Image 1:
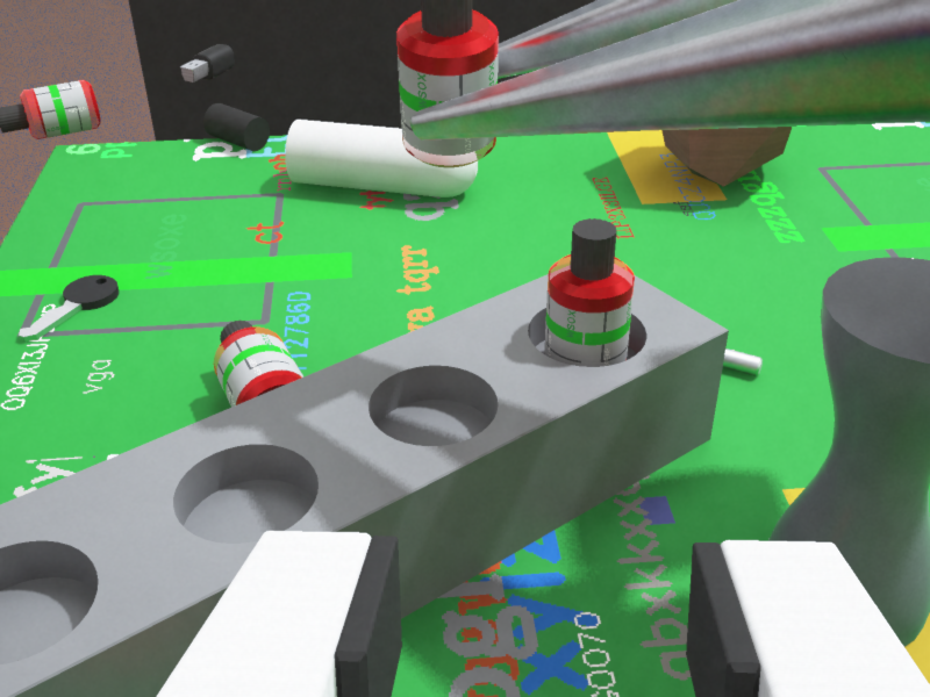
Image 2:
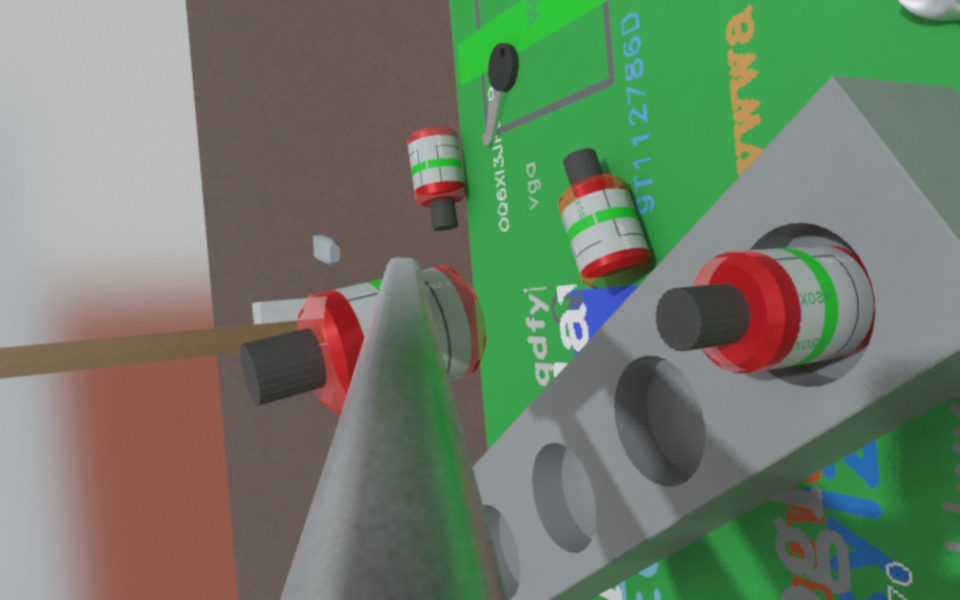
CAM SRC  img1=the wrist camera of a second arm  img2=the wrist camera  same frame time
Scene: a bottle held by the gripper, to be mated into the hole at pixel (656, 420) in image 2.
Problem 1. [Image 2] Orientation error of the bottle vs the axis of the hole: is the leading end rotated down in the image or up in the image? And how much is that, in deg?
8 degrees up
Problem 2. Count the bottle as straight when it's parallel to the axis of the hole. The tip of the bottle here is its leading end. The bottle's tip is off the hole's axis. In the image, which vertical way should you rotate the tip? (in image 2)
Down
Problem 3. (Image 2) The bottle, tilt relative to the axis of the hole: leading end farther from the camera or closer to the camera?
Closer
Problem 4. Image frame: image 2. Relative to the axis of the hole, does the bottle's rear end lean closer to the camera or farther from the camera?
Farther
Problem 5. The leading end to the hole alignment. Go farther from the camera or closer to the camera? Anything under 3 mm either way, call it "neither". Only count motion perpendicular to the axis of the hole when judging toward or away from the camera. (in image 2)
Farther
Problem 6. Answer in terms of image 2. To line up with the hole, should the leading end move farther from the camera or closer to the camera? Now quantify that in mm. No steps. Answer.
11.4 mm farther
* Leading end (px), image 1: (449, 146)
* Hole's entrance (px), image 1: (433, 403)
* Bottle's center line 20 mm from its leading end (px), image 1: (448, 71)
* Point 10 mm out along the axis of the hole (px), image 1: (432, 371)
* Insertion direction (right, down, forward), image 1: [0.01, 0.81, 0.58]
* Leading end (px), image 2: (462, 318)
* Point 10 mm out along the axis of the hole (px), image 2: (624, 427)
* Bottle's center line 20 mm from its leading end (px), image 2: (371, 342)
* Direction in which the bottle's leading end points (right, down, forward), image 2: [0.85, -0.22, 0.47]
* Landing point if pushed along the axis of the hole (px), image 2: (667, 297)
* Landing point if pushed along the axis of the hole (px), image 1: (452, 333)
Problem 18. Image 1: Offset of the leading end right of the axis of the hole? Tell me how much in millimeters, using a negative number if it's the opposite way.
5.6
